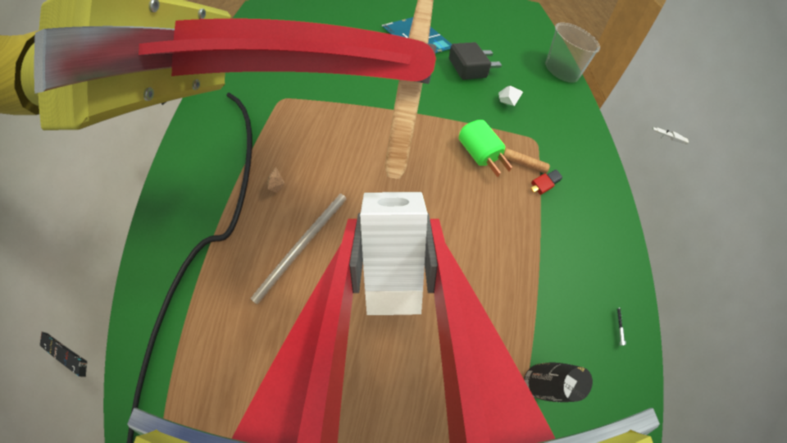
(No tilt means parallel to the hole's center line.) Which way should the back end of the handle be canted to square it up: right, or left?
It should be canted left.

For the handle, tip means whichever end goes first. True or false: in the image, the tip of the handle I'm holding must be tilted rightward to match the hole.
True
